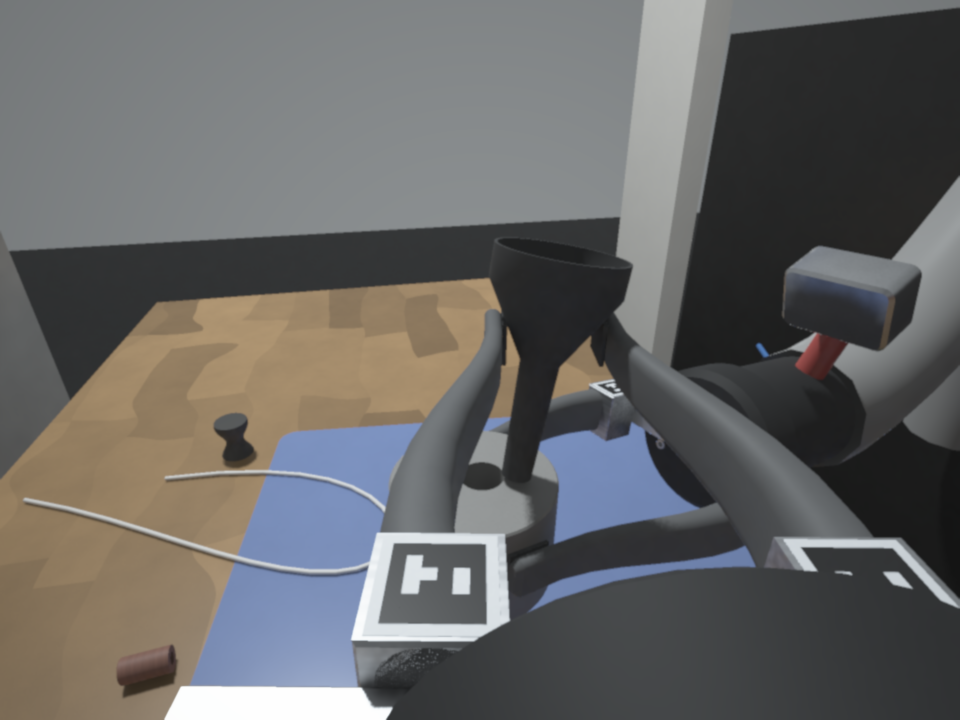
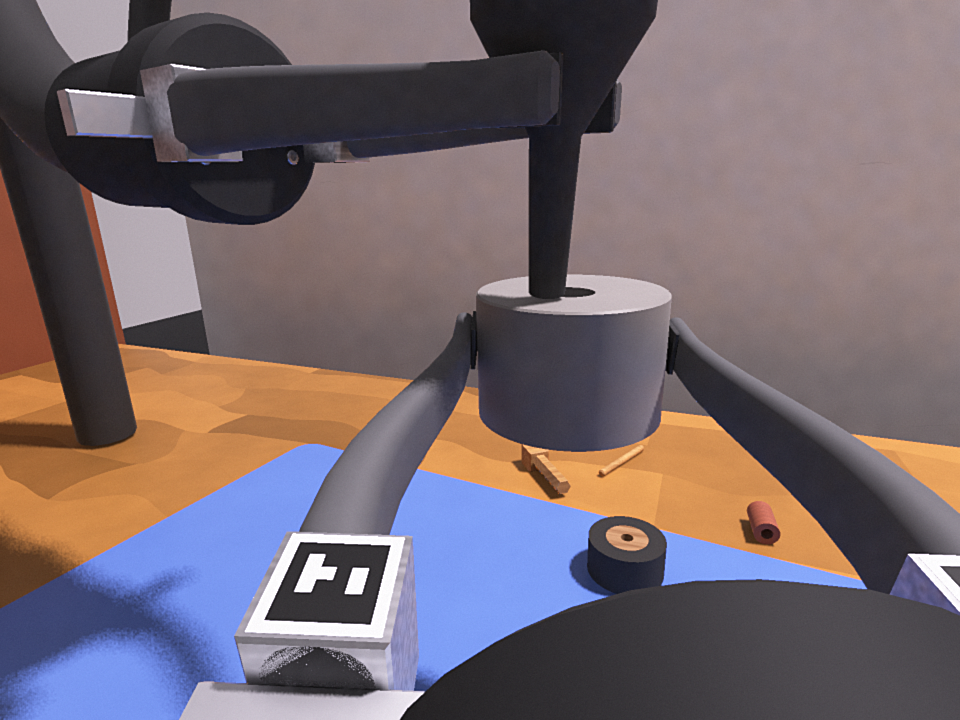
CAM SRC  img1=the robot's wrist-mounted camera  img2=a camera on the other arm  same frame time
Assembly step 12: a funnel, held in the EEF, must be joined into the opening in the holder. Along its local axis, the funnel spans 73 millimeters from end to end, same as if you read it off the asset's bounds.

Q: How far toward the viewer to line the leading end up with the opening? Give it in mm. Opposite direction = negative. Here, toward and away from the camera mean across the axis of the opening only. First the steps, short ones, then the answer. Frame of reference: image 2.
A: Image 2: leading end at [546, 292], opening at [569, 292]
Image 1: leading end at [516, 474], opening at [481, 475]
Let g be the gap along the axis, d the offset away from image 2's camera, and s the offset to the right in image 2
s ≈ -6.3 mm
In image 2 it looks -0.1 mm out along the axis: 0.98 g + 0.2 d = -0.1
In image 1 it looks 11.3 mm across the axis (right is positive): -0.89 d - 0.45 s = 11.3
Solving: g = 1.8 mm, d = -9.5 mm
Answer: -9.5

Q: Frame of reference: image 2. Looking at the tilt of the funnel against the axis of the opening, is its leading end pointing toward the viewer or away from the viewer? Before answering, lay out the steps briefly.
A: If it were straight, the funnel would be seen about 79° from end-on
It's seen about 68° from end-on
Its rear end leans 79 - 68 = 11° toward the viewer, so its leading end points away from the viewer
Answer: Away

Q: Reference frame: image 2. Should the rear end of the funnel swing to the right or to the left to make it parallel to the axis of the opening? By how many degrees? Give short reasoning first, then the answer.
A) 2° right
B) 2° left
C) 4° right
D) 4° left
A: Leading end at [546, 292]
50 mm back along its center line: [557, 86]
If it were straight, that would be at [549, 88]
The difference has a component of 8.4 px to the right
At about 4.3 px/mm, that's 8.4 / 4.3 = 2.0 mm
Its rear end leans asin(2.0 / 50) = 2° that way, so its leading end points to the left
Answer: B
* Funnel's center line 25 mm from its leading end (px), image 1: [530, 405]
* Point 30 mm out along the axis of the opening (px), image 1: [482, 397]
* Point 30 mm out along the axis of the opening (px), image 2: [572, 182]
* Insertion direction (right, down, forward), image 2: [0.02, 0.95, 0.31]
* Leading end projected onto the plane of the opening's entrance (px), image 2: [546, 298]
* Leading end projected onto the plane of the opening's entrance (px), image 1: [516, 478]

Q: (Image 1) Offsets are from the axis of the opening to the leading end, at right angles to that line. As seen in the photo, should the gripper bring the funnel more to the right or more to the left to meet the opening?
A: It should bring it more to the left.
